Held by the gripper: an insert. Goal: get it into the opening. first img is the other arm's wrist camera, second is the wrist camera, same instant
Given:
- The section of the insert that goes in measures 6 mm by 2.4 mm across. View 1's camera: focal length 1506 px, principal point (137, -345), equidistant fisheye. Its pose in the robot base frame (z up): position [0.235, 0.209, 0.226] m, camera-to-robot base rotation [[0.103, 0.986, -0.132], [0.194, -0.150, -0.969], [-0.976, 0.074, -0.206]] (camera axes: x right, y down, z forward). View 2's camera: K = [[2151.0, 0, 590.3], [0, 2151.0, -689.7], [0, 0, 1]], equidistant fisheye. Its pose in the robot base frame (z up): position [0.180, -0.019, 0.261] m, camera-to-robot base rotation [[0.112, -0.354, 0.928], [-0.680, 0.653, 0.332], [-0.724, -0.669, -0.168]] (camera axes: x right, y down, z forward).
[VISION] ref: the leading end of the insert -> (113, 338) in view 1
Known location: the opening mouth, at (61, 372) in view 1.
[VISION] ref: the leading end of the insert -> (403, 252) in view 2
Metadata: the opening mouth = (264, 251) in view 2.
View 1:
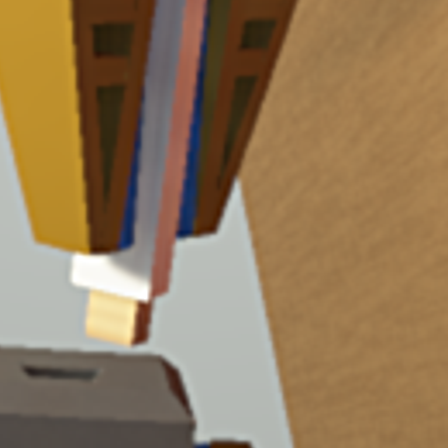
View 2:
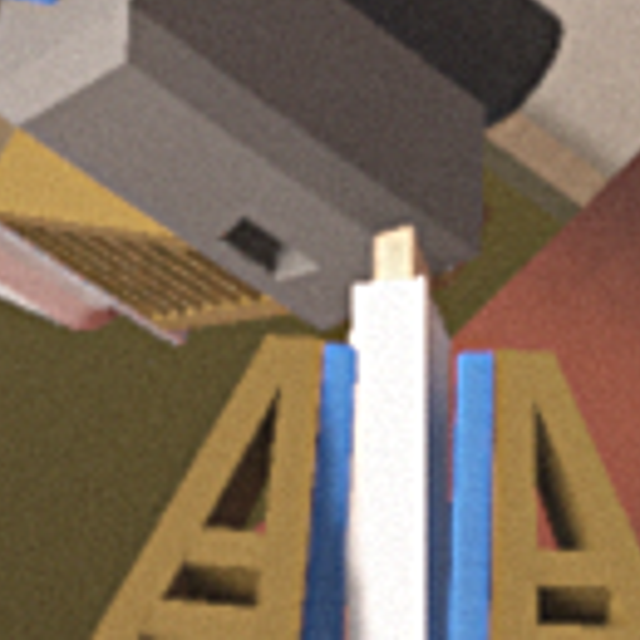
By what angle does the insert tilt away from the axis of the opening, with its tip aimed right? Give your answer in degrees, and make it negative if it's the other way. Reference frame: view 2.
-2
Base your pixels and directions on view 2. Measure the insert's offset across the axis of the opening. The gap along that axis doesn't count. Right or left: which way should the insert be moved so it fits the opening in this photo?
left
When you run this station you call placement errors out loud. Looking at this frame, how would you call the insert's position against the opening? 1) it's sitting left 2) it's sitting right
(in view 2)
2
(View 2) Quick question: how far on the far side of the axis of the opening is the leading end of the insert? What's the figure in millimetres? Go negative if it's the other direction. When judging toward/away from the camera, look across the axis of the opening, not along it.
-2.8
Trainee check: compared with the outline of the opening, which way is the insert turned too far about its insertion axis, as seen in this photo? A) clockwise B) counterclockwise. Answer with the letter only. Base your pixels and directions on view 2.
A
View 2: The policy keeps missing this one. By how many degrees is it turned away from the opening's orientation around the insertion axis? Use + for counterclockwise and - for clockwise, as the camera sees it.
-30°
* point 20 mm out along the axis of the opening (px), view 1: (76, 153)
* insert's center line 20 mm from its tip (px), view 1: (140, 131)
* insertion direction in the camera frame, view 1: [-0.07, 0.98, -0.17]
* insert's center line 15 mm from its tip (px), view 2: (401, 443)
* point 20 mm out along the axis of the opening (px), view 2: (236, 499)
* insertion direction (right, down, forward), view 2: [-0.02, -0.47, 0.88]
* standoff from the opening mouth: 1.0 mm
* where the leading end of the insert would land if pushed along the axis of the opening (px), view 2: (404, 240)
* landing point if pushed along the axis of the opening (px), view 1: (112, 348)
